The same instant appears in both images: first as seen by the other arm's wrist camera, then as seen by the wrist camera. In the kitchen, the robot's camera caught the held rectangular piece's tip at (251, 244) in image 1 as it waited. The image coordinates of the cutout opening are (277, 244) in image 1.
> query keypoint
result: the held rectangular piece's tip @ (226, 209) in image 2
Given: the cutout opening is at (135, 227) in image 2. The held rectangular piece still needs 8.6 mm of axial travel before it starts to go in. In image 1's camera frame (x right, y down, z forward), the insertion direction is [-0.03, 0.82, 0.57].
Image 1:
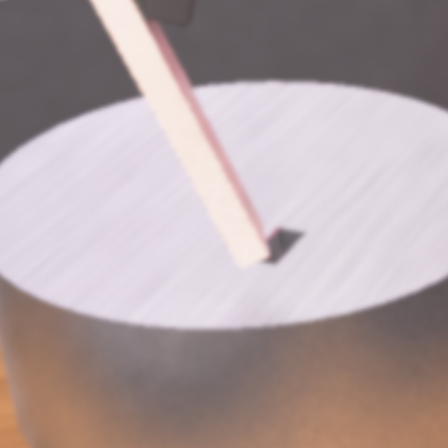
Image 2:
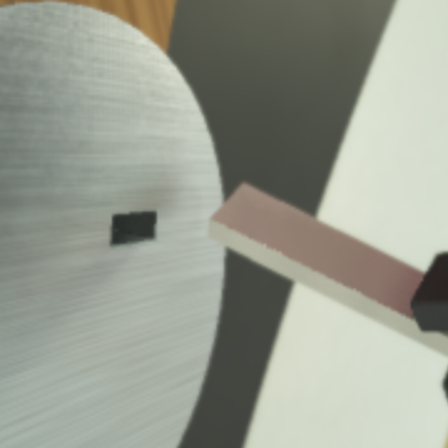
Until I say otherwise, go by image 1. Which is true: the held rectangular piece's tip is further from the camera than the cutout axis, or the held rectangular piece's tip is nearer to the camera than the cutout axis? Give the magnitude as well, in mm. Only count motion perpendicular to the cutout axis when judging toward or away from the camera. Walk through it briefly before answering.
Image 1: tip at (251, 244), cutout at (277, 244)
Image 2: tip at (226, 209), cutout at (135, 227)
Let g be the gap along the axis, d the offset away from image 1's camera, and s the offset to the right in image 1
s ≈ -4.2 mm
In image 1 it looks 0.4 mm out along the axis: 0.88 g + 0.48 d = 0.4
In image 2 it looks 15.5 mm out along the axis: 0.77 g - 0.48 d - 0.42 s = 15.5
Solving: g = 8.6 mm, d = -14.9 mm
Answer: Nearer, 14.9 mm
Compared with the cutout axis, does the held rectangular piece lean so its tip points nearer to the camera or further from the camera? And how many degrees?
Further, 1°
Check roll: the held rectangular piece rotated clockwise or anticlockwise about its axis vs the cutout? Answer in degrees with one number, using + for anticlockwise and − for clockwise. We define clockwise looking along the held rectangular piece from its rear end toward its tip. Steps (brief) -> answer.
Across its tip, its midline runs from (237, 250) to (265, 238)
Matched to the cutout, that would run from (238, 245) to (264, 243)
So it's rolled about 31° anticlockwise
Answer: +31
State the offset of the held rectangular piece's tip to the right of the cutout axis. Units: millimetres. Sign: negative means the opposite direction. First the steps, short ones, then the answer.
Tip at (251, 244), cutout at (277, 244)
Gap along the axis ≈ 8.6 mm
Pushed straight in, it lands at (256, 291)
Its miss has a component of 25.7 px to the left
Scale that way ≈ 6.17 px/mm
Offset = 25.7 / 6.17 = 4.2 mm
Answer: -4.2
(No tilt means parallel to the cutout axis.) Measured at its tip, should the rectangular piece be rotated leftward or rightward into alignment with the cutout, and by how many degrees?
Leftward, 19°
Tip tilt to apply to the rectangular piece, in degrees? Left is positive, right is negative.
+19°
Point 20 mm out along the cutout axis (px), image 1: (266, 136)
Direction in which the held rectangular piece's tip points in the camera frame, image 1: [0.30, 0.73, 0.61]
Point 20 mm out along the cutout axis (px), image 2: (231, 247)
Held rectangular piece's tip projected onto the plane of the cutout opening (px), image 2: (188, 202)
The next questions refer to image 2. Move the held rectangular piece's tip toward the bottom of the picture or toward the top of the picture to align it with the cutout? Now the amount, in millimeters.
Down, 6.1 mm
